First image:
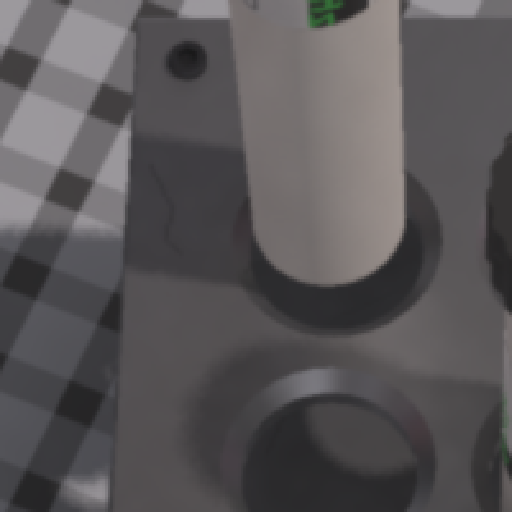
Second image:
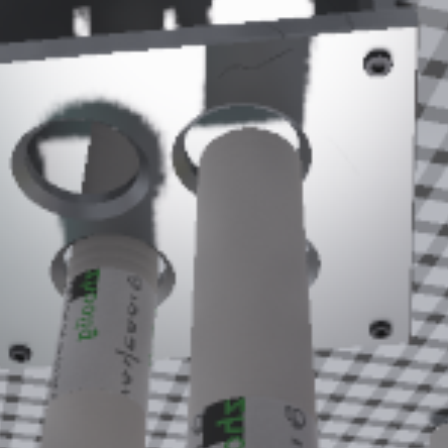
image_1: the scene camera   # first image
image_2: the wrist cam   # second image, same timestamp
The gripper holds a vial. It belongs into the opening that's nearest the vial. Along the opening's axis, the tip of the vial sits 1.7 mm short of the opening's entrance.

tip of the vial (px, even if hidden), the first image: (329, 222)
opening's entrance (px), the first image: (336, 242)
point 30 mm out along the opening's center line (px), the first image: (325, 75)
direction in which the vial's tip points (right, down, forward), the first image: [0.08, 0.30, 0.95]
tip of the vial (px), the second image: (249, 162)
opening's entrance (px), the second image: (241, 158)
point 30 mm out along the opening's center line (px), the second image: (242, 318)
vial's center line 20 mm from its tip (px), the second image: (250, 264)
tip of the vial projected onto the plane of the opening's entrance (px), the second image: (249, 154)
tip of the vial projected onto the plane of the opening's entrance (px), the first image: (329, 231)

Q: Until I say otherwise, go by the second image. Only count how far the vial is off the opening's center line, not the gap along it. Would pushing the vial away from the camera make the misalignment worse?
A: No

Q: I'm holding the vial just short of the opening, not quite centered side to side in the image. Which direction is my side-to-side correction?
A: Leftward.

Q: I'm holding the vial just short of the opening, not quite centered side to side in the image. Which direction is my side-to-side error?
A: Rightward.

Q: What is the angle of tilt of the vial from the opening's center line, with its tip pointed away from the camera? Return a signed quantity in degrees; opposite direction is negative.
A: 0.0

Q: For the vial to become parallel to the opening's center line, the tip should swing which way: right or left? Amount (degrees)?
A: 0.0°

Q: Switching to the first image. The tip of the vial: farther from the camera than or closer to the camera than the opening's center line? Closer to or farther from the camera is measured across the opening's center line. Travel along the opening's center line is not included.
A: farther
